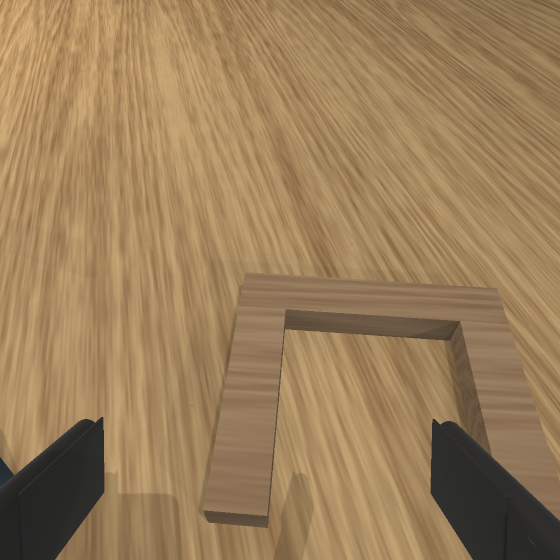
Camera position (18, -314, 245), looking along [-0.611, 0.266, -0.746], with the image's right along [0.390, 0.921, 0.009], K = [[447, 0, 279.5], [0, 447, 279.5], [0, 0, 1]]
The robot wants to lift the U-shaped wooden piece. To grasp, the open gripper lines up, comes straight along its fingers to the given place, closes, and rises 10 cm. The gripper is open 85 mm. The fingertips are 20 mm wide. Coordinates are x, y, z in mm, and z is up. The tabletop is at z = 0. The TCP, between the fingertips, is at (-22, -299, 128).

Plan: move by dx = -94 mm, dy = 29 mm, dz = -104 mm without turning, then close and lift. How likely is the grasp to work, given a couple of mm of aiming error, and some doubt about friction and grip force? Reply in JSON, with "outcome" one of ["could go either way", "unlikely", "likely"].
{"outcome": "could go either way"}
